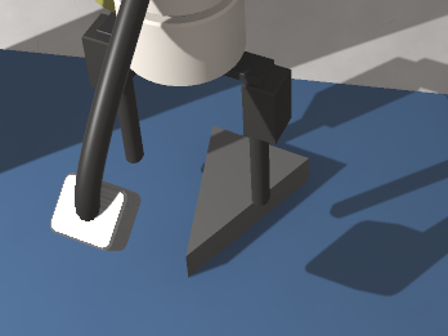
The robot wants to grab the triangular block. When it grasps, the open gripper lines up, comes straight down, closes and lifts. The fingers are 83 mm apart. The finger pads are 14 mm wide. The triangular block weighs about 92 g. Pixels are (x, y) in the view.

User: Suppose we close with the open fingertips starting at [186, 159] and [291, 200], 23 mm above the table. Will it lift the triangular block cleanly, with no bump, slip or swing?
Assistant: No.
